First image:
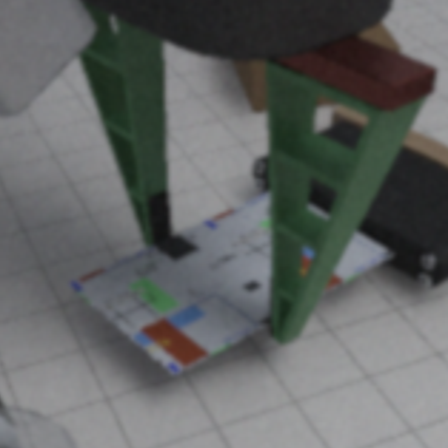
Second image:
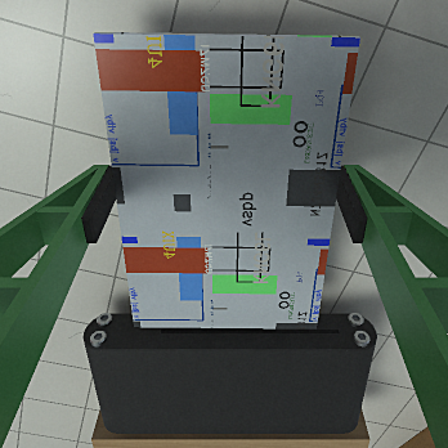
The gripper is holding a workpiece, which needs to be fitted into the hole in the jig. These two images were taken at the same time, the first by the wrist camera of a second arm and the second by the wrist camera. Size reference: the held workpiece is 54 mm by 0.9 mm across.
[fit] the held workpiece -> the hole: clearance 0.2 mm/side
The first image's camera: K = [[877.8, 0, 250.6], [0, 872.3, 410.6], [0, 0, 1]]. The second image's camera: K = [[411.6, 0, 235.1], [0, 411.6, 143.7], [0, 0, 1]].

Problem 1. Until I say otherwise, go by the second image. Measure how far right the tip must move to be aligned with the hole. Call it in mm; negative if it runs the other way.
7.3

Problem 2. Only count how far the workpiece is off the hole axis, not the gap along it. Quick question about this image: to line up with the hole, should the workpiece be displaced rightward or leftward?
It should be displaced rightward.

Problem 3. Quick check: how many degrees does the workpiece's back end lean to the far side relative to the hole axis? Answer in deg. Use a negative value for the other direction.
0

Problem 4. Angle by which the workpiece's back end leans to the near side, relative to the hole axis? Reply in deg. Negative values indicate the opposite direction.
0

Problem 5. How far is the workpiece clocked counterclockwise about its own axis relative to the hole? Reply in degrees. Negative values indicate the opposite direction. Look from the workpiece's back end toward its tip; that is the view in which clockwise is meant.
0

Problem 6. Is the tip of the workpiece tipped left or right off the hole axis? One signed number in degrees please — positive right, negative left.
-1

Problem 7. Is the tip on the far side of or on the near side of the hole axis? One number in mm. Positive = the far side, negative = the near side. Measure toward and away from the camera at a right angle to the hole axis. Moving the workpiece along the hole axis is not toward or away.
-1.9

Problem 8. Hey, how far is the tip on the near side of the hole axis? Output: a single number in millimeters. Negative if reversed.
1.9
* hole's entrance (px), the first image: (326, 210)
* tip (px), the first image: (333, 219)
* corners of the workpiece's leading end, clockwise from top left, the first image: (282, 188), (390, 251), (390, 253), (282, 190)
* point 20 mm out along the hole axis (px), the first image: (283, 233)
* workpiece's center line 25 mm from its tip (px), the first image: (277, 247)
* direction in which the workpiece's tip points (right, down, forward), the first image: [0.76, -0.46, 0.45]
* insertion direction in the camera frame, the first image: [0.75, -0.47, 0.46]
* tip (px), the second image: (225, 327)
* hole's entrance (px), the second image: (249, 331)
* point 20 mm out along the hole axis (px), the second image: (250, 283)
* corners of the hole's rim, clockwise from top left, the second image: (164, 329), (335, 329), (336, 333), (163, 333)
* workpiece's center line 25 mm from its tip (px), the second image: (225, 263)
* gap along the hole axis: 4.1 mm
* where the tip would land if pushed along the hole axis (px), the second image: (225, 336)
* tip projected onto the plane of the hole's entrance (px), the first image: (342, 214)

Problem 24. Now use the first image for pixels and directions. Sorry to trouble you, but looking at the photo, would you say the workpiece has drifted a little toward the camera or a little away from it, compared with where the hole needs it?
toward
